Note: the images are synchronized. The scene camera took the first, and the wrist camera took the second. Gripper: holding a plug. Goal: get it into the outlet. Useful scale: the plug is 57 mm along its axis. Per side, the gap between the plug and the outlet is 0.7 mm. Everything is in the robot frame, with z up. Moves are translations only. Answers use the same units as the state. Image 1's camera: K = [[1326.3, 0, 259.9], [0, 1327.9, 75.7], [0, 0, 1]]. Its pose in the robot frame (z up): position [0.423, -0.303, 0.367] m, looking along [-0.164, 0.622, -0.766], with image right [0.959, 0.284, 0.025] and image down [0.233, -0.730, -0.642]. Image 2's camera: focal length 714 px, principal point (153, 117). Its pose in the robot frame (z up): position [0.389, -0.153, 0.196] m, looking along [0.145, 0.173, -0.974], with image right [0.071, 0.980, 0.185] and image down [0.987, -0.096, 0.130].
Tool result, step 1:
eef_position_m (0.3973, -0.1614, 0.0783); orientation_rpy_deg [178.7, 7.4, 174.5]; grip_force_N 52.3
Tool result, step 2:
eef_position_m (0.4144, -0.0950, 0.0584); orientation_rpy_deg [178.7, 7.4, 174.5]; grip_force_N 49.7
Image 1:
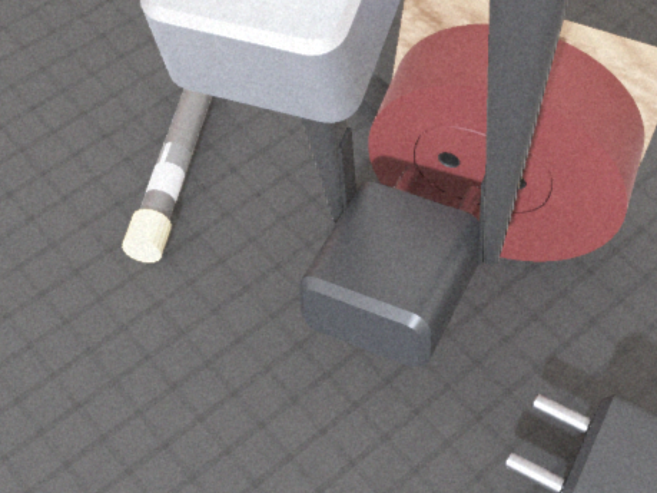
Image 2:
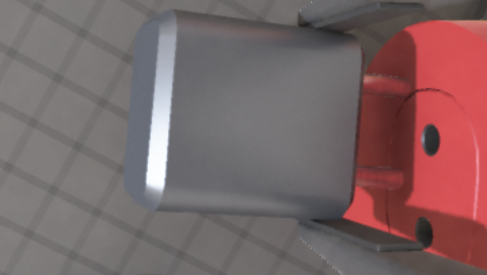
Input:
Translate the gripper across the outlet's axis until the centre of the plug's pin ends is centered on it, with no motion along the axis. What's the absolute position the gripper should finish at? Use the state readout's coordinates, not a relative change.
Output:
(0.4239, -0.0959, 0.0667)

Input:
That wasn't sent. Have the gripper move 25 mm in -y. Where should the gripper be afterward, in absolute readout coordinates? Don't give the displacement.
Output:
(0.4144, -0.1200, 0.0584)

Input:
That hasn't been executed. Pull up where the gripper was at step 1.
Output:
(0.3973, -0.1614, 0.0783)

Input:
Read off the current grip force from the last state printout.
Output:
49.7 N
